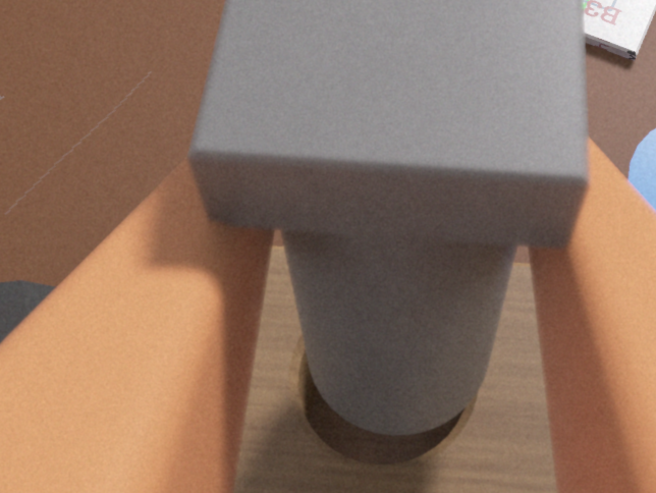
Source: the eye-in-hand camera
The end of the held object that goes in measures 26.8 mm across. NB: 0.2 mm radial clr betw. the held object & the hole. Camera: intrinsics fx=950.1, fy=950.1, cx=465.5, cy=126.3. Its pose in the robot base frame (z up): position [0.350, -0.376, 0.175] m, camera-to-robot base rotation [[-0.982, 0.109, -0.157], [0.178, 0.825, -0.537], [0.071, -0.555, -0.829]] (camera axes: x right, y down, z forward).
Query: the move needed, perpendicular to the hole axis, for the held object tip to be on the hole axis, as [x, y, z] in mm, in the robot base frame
[2.2, -0.3, 0.0]
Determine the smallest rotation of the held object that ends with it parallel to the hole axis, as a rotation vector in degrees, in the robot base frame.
[0, 0, 0]
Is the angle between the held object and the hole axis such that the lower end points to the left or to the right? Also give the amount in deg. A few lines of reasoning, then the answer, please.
Lower end at (399, 342)
50 mm back along its center line: (402, 164)
If it were straight, that would be at (406, 164)
The difference has a component of 3.2 px to the left
At about 9.74 px/mm, that's 3.2 / 9.74 = 0.3 mm
Its top leans asin(0.3 / 50) = 0° that way
Answer: 0°
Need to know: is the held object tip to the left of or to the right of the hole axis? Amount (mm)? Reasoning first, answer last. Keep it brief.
Lower end at (399, 342), hole at (384, 373)
Gap along the axis ≈ 13.1 mm
Pushed straight in, it lands at (398, 373)
Its miss has a component of 13.8 px to the right
Scale that way ≈ 6.36 px/mm
Offset = 13.8 / 6.36 = 2.2 mm
Answer: Right, 2.2 mm
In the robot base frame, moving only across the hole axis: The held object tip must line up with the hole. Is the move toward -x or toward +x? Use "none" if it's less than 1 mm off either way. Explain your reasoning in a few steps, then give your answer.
Move to the right ≈ -2.2 mm, along [-0.99, 0.15, 0.00]
Move away from the viewer ≈ -0.1 mm, along [-0.15, -0.99, 0.00]
x: -2.2 × -0.99 + -0.1 × -0.15 = 2.2 mm
Answer: +x
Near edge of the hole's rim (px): (382, 462)
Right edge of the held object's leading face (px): (490, 342)
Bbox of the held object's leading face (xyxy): [307, 260, 490, 434]
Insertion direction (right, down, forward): [-0.07, 0.56, 0.83]
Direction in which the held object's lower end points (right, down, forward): [-0.06, 0.56, 0.83]
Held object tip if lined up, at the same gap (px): (384, 343)
